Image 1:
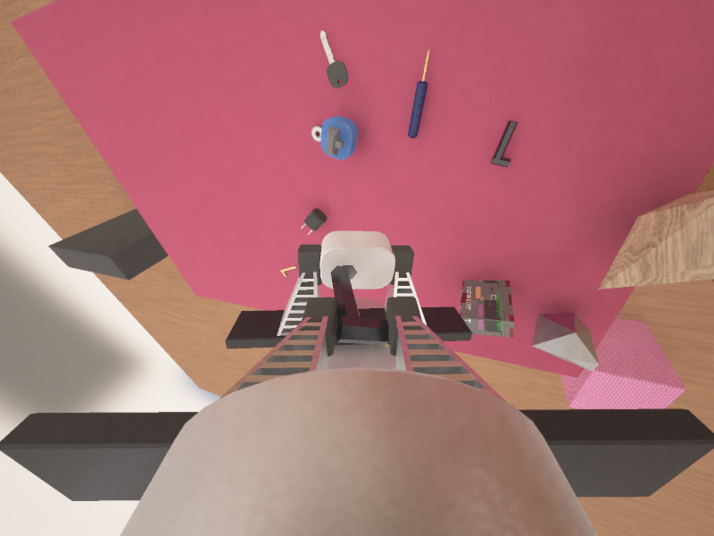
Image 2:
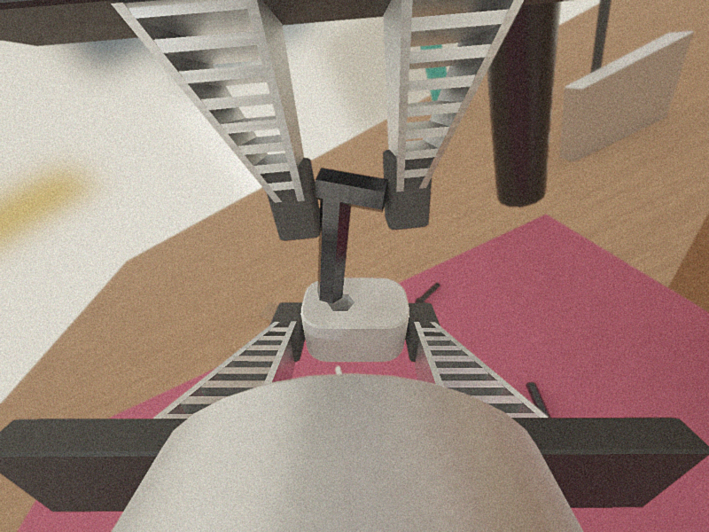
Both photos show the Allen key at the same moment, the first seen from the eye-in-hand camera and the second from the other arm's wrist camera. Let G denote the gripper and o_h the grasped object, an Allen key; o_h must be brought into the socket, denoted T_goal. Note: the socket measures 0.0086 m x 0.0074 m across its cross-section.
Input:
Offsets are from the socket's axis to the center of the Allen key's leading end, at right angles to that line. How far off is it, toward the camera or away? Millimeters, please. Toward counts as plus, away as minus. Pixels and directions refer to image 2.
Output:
-1.5 mm
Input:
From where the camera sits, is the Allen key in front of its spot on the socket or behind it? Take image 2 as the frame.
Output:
behind
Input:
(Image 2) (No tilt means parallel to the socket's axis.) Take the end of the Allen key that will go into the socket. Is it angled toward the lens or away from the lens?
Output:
Toward the lens
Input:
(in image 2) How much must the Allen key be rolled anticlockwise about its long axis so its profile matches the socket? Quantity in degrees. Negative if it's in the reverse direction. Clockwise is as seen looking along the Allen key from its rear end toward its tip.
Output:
13
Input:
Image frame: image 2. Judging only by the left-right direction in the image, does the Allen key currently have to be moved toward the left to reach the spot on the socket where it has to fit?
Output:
No
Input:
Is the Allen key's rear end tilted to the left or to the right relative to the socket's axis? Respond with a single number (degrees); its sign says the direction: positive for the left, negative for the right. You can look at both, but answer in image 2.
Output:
-6
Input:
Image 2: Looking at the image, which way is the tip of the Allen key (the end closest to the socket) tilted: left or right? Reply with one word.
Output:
left
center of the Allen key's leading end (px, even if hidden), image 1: (339, 272)
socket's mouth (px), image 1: (347, 272)
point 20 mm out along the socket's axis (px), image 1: (349, 303)
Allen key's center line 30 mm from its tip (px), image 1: (349, 321)
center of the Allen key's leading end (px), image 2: (329, 295)
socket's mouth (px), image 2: (340, 302)
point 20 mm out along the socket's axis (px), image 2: (338, 247)
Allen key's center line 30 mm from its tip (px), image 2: (335, 203)
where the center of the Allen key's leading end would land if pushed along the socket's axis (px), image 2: (330, 299)
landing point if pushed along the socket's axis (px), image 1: (339, 270)
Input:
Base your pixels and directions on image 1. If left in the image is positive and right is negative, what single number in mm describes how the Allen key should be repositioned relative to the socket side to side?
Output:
-3.4 mm
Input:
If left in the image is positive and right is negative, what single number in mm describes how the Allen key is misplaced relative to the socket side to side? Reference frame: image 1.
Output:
+3.4 mm
